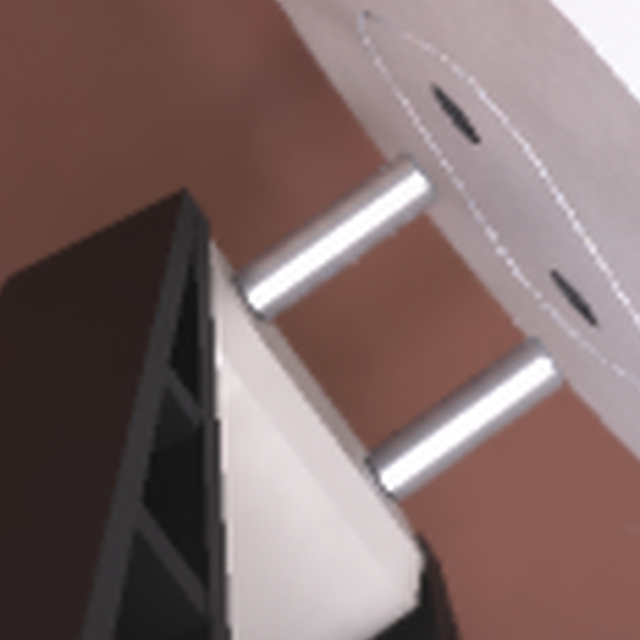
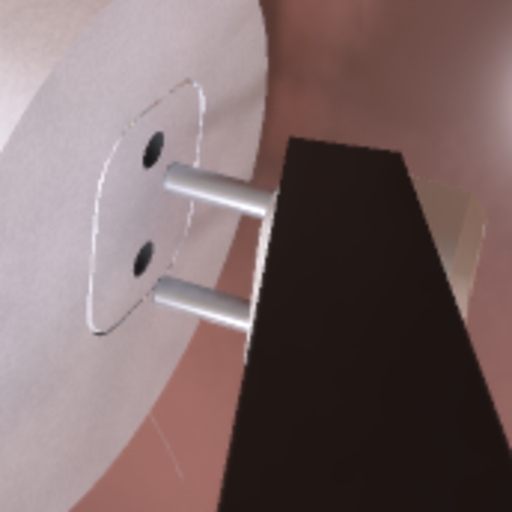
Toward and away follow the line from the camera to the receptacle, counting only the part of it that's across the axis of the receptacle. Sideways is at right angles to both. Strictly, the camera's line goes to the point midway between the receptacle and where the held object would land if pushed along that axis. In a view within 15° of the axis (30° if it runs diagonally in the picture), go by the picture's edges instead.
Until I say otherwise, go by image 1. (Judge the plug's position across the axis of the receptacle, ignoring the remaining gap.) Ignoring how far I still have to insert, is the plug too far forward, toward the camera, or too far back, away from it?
It's too far forward.
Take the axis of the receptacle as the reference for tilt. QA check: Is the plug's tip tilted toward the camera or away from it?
The tip is tilted 8° toward the camera.
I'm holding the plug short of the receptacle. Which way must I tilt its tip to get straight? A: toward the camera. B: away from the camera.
B
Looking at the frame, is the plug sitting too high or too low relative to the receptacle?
Too low
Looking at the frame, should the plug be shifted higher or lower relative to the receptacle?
Higher
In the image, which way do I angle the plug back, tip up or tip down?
Tip up
